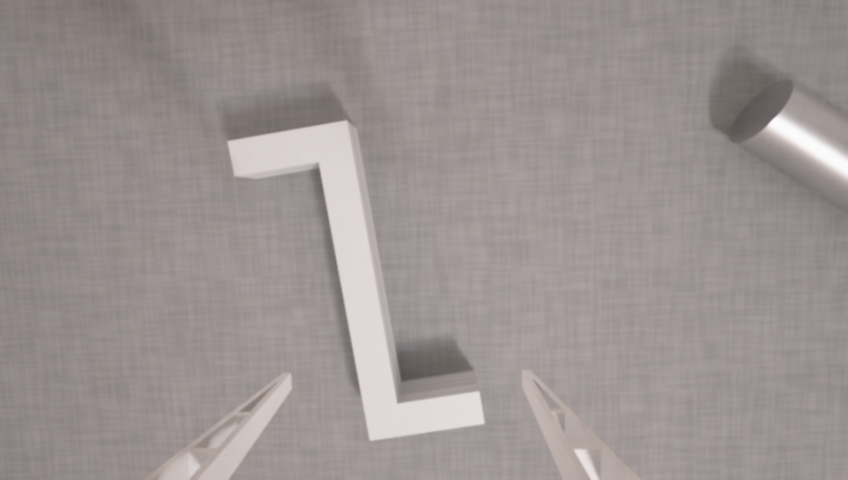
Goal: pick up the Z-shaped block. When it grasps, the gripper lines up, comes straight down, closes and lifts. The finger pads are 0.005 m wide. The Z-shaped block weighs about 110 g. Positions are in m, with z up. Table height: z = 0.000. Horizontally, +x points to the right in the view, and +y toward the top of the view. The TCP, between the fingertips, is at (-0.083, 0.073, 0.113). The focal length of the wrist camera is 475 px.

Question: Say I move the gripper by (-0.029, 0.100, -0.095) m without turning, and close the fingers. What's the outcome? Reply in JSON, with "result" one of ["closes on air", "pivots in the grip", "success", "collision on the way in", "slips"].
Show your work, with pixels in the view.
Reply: Open fingertips: (286, 116) and (432, 112)
Their height above the table: 0.018 m
Way in: clear.
Between the pads: nothing. They close 0.002 m to the side of it.
Answer: {"result": "closes on air"}
